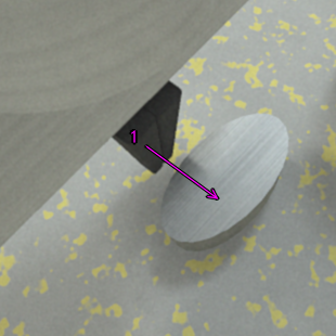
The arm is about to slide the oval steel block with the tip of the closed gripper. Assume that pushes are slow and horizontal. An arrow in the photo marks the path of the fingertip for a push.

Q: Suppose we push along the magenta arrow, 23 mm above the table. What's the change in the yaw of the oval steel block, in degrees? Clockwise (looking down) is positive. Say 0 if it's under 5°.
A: -25
